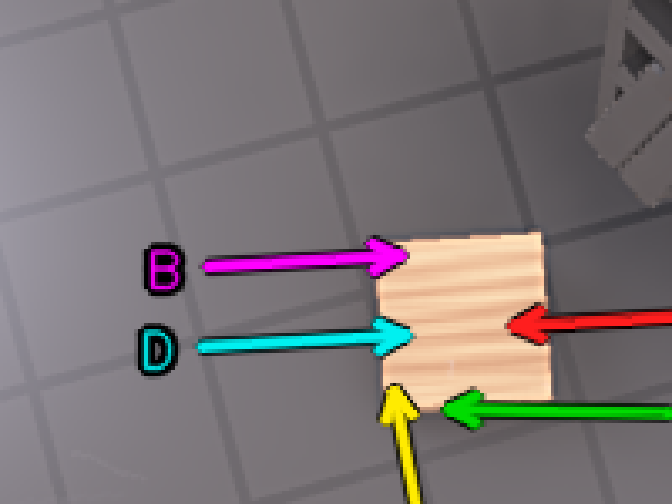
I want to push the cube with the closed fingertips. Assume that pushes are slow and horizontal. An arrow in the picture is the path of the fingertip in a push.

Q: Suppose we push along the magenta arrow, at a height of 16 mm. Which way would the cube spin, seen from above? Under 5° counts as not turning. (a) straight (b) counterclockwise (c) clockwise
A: c
